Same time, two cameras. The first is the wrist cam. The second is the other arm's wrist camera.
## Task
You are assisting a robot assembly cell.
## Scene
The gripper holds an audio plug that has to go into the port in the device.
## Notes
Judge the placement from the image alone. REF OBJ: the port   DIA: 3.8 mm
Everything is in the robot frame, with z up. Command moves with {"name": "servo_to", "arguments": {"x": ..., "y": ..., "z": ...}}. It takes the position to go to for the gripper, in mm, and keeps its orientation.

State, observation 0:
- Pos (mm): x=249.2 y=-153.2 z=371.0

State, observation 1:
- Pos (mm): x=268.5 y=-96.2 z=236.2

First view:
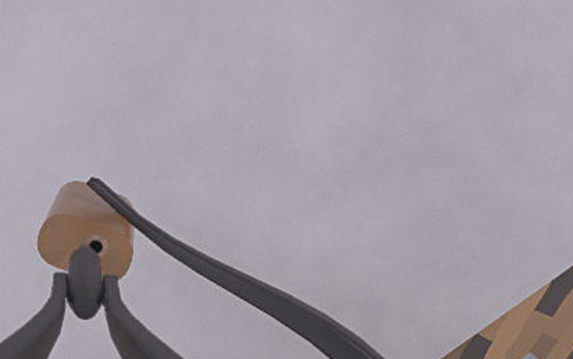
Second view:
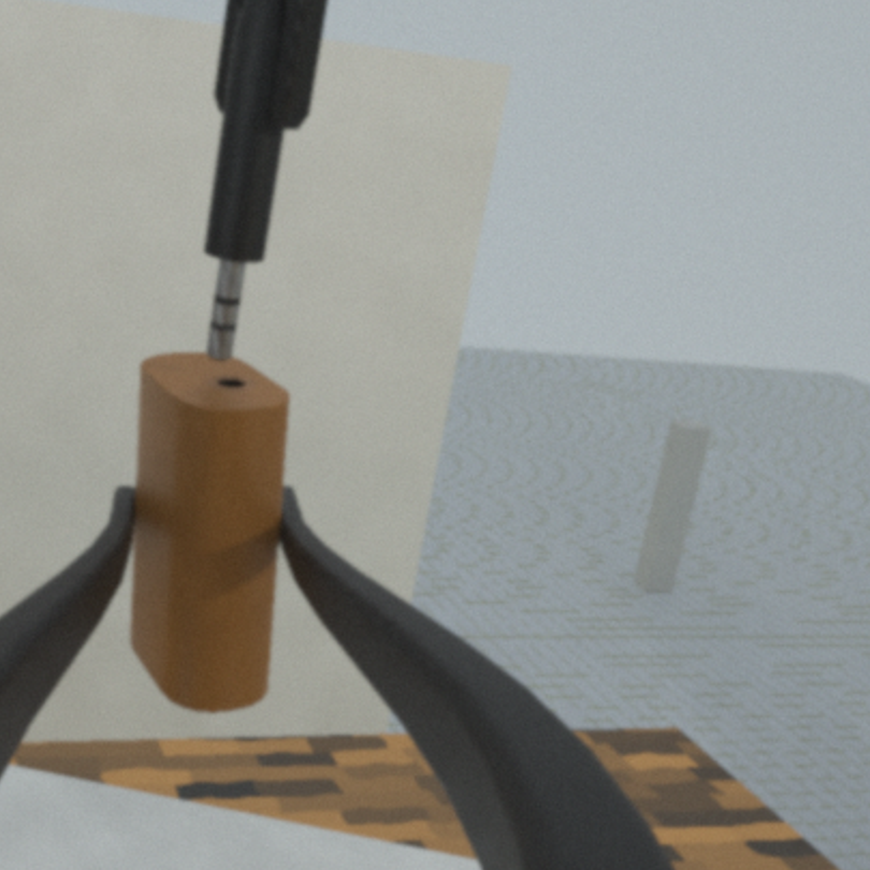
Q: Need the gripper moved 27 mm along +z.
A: {"name": "servo_to", "arguments": {"x": 268.5, "y": -96.2, "z": 263.2}}
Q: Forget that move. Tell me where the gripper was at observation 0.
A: x=249.2 y=-153.2 z=371.0
